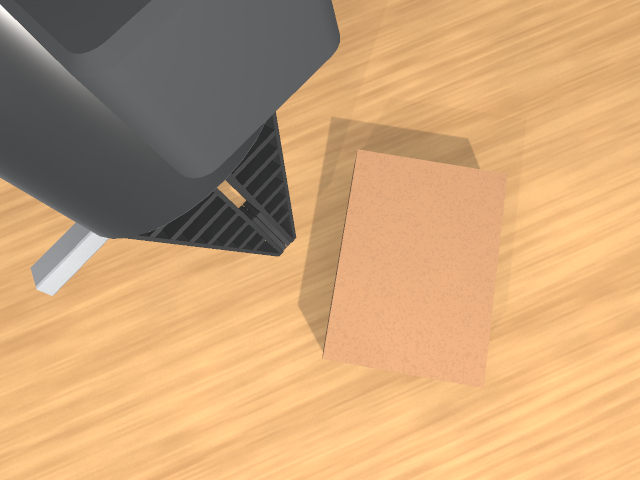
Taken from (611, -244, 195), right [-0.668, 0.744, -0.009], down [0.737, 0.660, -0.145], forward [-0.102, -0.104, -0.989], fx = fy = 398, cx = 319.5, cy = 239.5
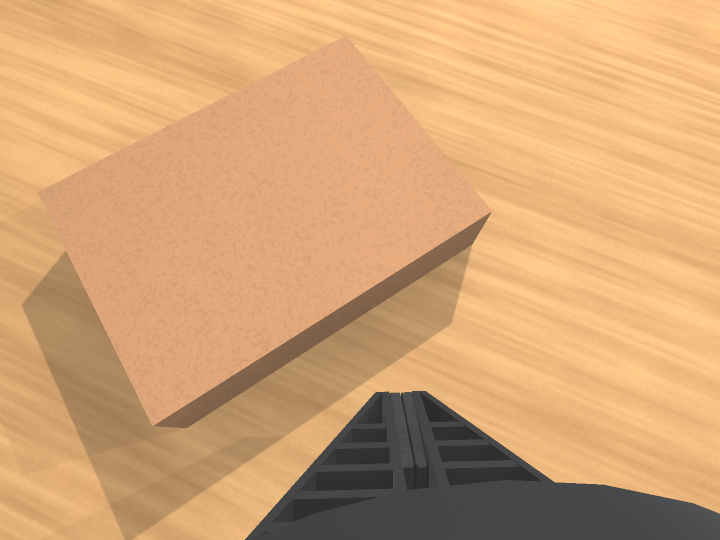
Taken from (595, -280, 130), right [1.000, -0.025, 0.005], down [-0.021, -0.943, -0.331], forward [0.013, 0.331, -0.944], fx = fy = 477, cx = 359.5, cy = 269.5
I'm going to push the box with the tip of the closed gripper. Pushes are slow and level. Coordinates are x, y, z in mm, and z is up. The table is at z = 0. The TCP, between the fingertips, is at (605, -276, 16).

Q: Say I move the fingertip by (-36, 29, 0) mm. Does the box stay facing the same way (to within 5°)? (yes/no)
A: no
